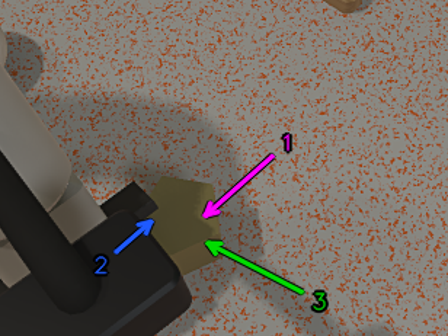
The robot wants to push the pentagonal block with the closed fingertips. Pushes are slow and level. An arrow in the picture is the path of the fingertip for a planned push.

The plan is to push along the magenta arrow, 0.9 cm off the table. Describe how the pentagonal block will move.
It slides along with almost no turn.
